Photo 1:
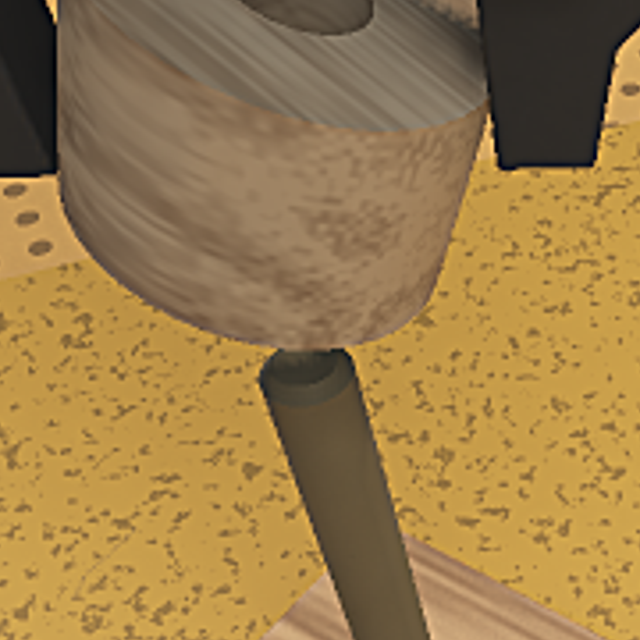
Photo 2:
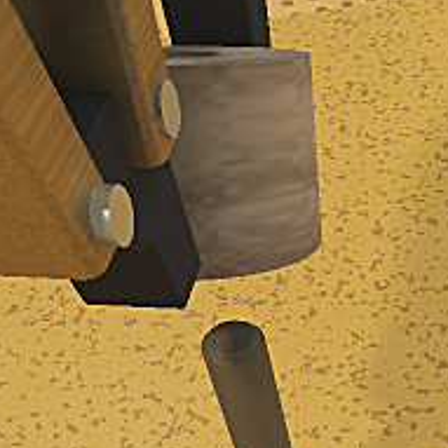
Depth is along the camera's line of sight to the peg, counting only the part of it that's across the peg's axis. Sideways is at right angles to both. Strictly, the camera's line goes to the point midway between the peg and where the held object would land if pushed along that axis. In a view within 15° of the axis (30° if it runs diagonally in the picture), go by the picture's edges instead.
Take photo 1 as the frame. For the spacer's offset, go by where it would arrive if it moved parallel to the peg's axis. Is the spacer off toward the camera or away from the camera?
away from the camera
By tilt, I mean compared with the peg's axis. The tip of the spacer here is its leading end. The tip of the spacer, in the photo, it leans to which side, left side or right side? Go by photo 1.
left
